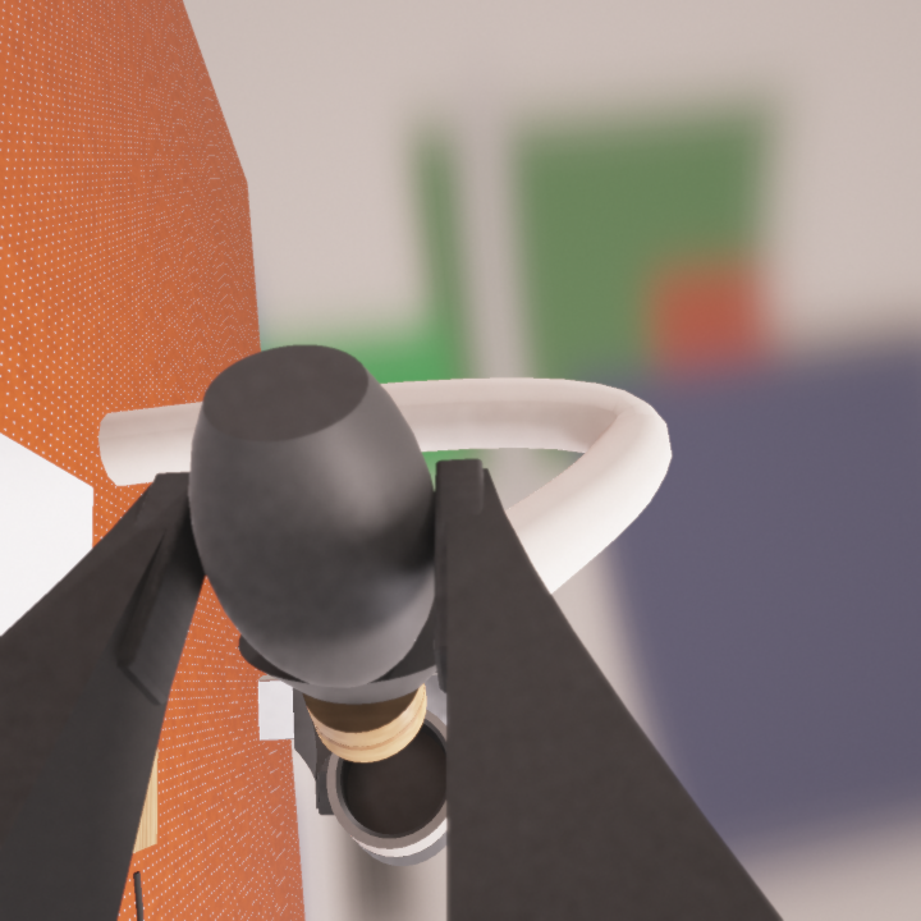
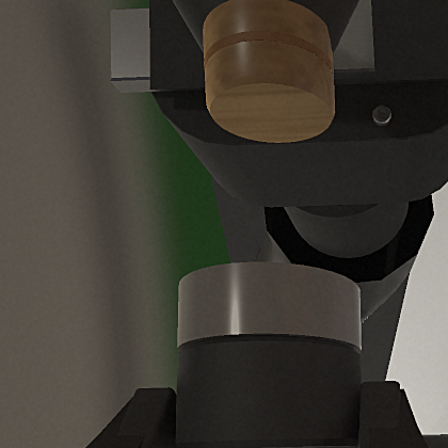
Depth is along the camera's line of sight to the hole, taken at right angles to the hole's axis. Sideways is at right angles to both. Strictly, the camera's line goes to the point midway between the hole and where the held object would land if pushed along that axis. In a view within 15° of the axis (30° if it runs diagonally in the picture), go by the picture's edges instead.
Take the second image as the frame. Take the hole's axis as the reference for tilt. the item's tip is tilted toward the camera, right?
no

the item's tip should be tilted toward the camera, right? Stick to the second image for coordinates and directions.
yes

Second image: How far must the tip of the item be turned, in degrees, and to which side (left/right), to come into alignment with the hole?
2 degrees, left

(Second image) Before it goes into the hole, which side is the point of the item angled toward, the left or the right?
It's angled toward the right.

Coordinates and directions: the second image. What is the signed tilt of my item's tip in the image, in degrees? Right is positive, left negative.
2°

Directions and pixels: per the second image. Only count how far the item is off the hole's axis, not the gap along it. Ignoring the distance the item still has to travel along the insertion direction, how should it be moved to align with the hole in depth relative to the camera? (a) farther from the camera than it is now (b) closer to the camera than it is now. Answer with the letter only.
a

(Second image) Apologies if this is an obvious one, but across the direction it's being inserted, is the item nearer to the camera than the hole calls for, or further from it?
nearer

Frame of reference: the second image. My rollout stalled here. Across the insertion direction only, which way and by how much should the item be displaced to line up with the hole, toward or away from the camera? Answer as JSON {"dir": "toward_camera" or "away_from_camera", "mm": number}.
{"dir": "away_from_camera", "mm": 4.1}
